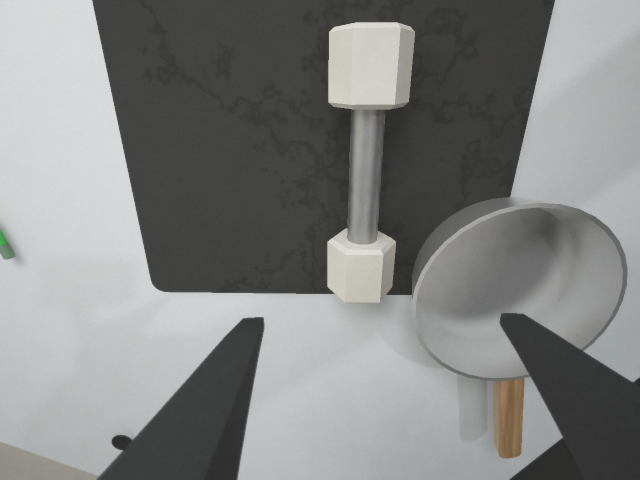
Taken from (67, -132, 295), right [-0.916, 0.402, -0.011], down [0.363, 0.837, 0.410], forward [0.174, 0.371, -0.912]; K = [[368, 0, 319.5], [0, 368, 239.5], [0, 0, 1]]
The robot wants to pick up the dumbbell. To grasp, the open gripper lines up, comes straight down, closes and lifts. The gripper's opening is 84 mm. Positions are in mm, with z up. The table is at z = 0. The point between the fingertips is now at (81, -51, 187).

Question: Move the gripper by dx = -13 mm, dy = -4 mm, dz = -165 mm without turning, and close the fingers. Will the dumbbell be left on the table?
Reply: No

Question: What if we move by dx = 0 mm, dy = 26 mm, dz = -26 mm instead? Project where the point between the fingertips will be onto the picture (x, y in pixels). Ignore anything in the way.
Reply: (392, 327)

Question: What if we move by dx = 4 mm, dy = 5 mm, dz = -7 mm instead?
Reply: (374, 322)
